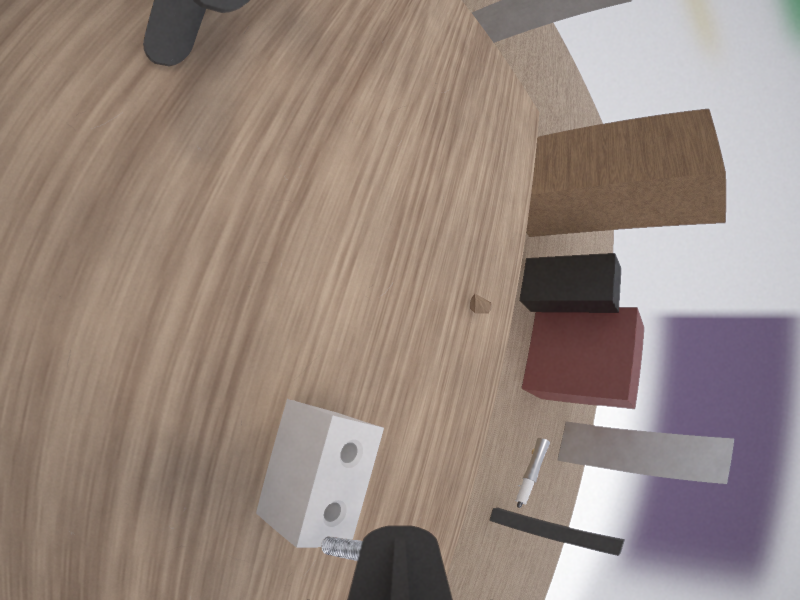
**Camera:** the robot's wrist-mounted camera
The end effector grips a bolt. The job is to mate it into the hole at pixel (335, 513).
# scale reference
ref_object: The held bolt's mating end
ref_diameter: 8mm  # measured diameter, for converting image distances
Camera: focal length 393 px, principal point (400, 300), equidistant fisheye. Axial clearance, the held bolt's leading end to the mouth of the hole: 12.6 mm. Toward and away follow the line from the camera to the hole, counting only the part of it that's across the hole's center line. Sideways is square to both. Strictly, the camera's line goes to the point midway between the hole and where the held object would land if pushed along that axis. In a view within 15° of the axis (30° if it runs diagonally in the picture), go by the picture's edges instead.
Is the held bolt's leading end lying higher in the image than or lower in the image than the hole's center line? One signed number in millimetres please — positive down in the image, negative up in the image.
+12.9

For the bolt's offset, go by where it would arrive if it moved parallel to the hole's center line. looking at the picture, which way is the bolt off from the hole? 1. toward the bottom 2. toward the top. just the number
1

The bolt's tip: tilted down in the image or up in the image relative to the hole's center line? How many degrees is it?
17 degrees down

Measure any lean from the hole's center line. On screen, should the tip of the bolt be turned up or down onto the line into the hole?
up

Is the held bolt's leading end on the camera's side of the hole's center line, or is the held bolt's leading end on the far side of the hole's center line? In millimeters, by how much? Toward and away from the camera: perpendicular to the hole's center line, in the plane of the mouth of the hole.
6.0 mm to the camera's side

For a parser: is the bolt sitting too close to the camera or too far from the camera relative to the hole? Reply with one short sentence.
It is too close to the camera.
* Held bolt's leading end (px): (328, 545)
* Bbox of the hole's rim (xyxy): [326, 503, 343, 523]
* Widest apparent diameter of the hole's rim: 21 px
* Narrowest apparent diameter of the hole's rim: 15 px
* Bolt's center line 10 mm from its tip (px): (346, 548)
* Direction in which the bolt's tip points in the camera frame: [-0.78, 0.29, 0.55]
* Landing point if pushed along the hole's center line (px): (309, 532)
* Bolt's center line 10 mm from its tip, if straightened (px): (344, 556)
